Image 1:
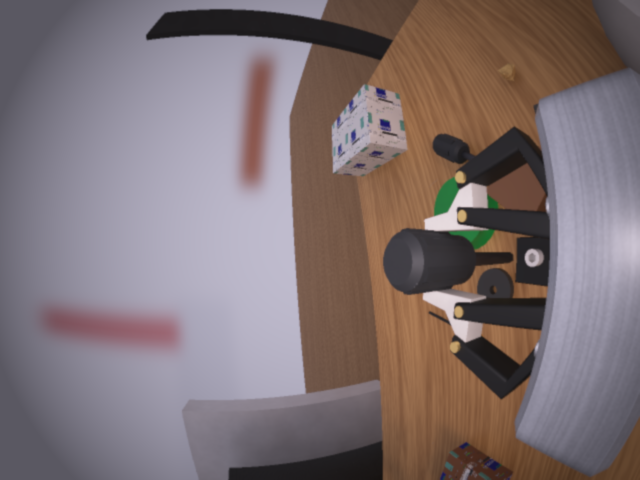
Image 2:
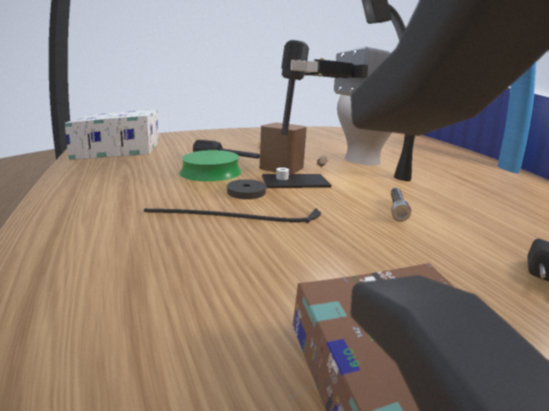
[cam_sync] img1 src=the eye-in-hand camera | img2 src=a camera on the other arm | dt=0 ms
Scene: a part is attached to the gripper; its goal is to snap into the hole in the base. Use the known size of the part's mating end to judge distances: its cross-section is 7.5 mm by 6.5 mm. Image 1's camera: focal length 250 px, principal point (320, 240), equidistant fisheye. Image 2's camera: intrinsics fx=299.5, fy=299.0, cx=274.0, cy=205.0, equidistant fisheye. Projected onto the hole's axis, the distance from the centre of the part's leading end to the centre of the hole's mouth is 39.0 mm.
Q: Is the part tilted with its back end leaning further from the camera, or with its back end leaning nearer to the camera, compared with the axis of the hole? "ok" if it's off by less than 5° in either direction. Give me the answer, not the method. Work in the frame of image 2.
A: ok

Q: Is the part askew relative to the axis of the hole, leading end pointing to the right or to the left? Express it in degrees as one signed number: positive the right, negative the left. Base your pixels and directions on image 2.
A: -4

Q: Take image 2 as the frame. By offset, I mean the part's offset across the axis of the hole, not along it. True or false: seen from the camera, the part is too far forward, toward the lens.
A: False

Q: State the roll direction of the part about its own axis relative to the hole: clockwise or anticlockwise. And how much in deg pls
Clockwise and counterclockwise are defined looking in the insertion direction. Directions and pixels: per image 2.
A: Unclear from this view: probably between 25° clockwise and 4° anticlockwise. A closer look or another angle would help.
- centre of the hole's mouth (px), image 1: (532, 257)
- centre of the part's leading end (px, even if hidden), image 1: (509, 257)
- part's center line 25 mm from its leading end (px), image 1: (493, 258)
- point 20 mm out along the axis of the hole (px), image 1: (521, 259)
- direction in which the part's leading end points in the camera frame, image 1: [0.93, 0.03, 0.37]
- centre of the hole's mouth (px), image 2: (282, 169)
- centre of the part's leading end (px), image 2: (284, 135)
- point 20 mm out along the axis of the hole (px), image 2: (283, 152)
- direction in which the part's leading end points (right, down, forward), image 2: [-0.13, 0.93, 0.35]
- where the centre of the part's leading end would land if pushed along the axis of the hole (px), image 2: (282, 168)
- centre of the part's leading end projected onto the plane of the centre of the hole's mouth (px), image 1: (531, 255)
